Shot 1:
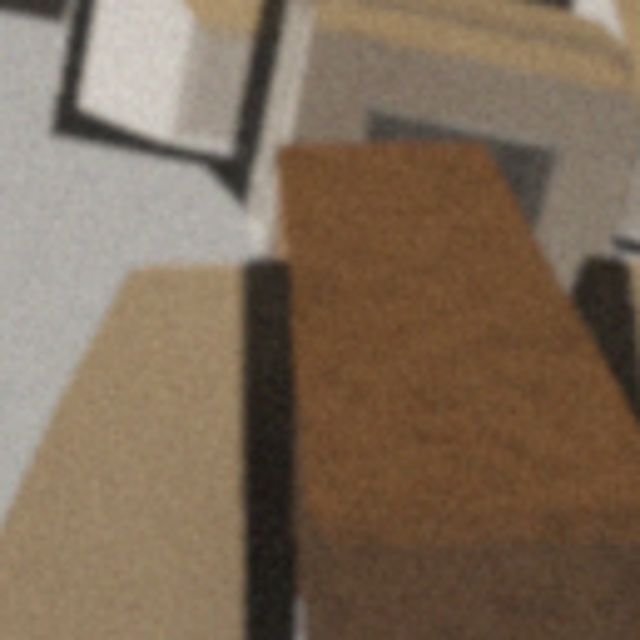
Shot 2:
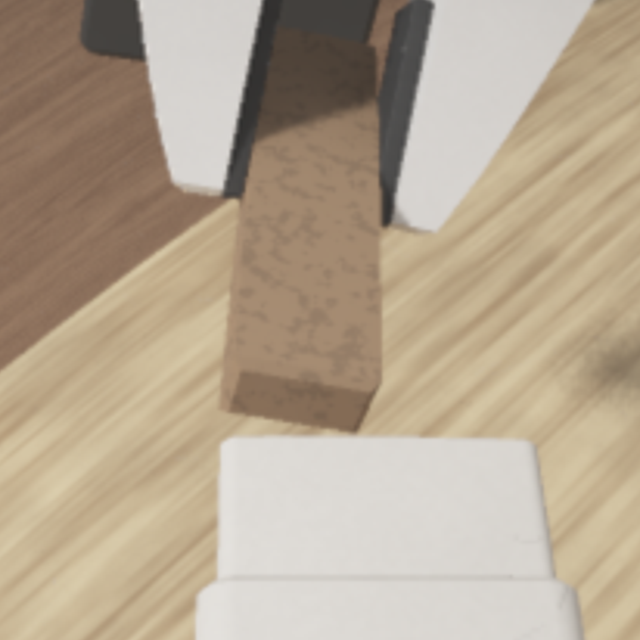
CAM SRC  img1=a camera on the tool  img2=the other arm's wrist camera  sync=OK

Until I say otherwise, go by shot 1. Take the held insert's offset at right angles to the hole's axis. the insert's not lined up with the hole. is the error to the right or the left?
to the left
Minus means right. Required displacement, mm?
-5.8 mm
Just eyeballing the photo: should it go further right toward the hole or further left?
It should go further right.
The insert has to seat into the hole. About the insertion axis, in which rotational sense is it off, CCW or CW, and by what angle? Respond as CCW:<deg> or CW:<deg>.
CCW:11
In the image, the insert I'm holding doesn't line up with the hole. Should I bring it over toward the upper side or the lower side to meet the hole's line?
lower
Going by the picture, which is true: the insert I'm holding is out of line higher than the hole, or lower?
higher
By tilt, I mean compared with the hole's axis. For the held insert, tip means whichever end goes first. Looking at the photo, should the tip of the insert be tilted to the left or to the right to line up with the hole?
To the right.
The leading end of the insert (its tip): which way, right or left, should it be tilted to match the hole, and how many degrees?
Right, 3°
